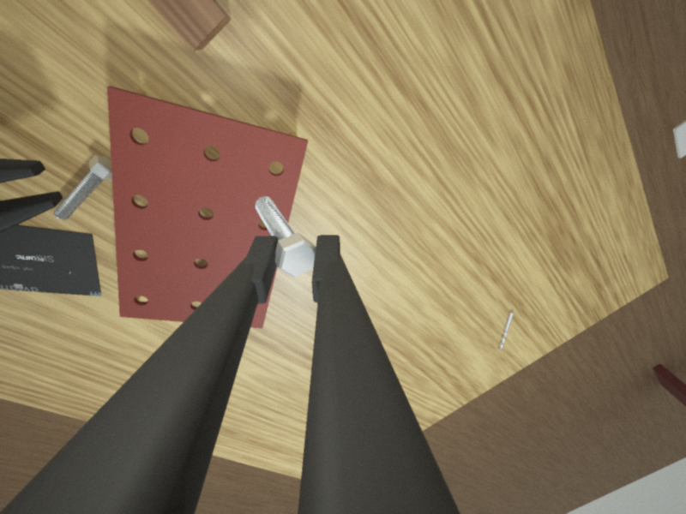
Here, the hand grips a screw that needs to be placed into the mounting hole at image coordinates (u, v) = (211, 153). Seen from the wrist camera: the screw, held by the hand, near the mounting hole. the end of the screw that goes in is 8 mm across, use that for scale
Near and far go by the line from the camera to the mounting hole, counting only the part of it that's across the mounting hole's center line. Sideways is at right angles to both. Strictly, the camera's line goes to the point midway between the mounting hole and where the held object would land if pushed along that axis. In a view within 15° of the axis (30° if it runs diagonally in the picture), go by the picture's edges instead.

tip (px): (264, 204)
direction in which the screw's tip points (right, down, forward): [-0.42, -0.50, 0.76]
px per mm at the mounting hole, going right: 2.0
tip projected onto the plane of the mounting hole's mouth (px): (265, 167)
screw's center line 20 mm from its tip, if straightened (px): (263, 225)

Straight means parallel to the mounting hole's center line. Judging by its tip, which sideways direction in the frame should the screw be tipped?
Right

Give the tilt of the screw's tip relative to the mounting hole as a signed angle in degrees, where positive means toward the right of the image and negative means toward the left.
-13°

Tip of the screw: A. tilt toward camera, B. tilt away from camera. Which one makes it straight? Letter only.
A

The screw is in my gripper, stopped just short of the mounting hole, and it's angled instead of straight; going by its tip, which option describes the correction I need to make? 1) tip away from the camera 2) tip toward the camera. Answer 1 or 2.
2
